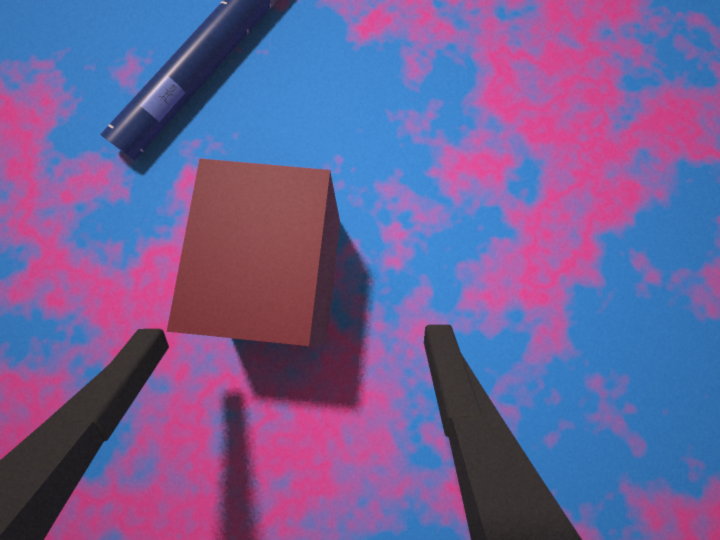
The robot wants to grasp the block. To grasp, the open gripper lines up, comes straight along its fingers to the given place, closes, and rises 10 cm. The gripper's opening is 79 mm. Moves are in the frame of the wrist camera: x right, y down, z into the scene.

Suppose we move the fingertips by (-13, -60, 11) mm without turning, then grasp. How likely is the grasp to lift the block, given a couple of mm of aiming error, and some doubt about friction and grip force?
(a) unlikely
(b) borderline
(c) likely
b

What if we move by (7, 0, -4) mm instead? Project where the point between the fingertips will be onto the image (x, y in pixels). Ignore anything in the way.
(317, 338)
